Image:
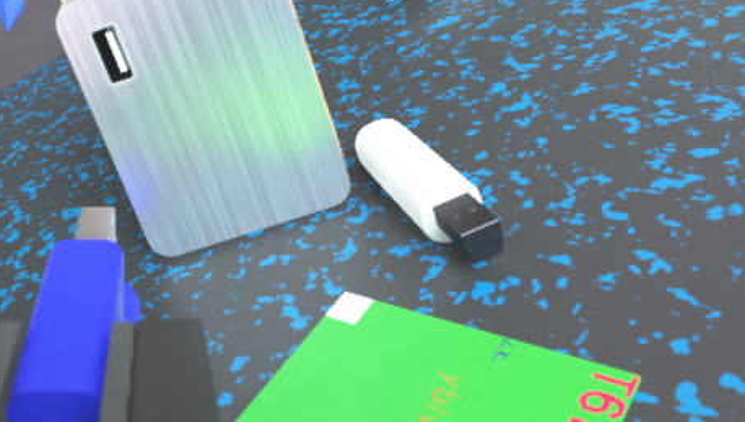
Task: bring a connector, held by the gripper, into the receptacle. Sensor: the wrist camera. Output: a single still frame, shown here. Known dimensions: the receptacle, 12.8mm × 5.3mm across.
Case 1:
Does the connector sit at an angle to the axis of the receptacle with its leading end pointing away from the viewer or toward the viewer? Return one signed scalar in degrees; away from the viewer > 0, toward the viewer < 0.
0
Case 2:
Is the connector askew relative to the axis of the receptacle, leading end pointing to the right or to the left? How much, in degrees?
0°
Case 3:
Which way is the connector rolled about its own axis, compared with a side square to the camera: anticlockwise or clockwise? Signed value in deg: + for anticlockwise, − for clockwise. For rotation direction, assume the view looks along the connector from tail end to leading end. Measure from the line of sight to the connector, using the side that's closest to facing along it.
11
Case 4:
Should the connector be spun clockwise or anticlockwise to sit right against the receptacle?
anticlockwise
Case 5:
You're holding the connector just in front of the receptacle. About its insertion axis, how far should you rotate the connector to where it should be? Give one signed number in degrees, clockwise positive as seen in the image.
-20°
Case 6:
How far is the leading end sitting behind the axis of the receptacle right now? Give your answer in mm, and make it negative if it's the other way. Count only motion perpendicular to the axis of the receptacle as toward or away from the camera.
0.4
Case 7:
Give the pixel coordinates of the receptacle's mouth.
[112, 54]
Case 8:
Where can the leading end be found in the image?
[99, 245]
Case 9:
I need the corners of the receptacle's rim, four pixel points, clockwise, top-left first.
[90, 32], [112, 25], [133, 76], [112, 83]
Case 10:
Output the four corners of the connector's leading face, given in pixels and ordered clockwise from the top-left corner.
[81, 206], [115, 206], [117, 283], [84, 283]
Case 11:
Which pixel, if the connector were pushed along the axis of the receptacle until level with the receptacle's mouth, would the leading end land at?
[133, 60]
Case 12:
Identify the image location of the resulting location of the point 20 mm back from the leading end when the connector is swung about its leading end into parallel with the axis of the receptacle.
[81, 346]
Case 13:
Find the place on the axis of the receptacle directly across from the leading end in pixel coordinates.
[65, 236]
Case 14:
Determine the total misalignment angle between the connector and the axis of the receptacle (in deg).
0
